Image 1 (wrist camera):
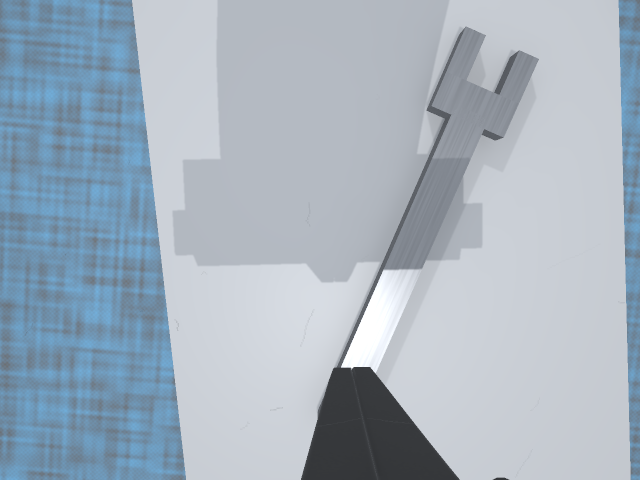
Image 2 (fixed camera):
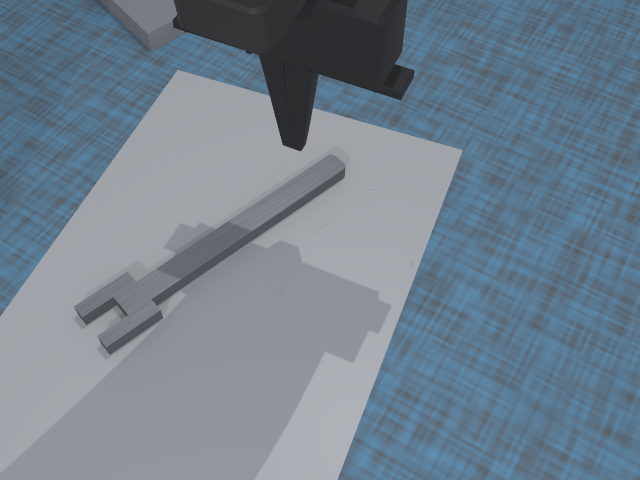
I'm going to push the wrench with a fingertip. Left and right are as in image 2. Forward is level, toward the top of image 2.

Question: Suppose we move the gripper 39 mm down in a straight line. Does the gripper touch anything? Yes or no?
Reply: No
